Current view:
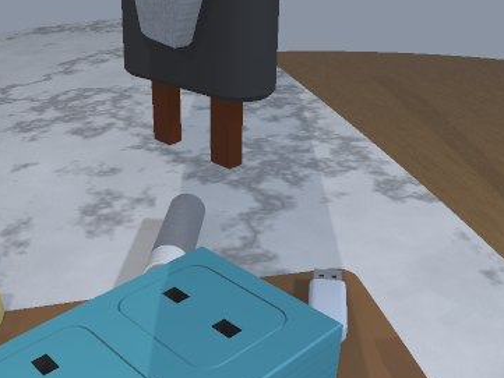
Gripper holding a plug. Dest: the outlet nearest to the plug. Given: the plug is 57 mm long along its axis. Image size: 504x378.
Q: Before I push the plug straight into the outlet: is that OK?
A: Yes. It's lined up and straight, so guide it straight in.
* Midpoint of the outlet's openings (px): (200, 311)
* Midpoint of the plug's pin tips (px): (195, 152)
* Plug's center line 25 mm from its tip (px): (193, 51)
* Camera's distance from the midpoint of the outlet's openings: 16.6 cm
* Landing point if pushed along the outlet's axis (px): (201, 310)
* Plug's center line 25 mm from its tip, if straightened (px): (193, 51)
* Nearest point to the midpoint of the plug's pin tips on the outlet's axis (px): (193, 152)
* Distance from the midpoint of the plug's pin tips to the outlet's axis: 1 mm
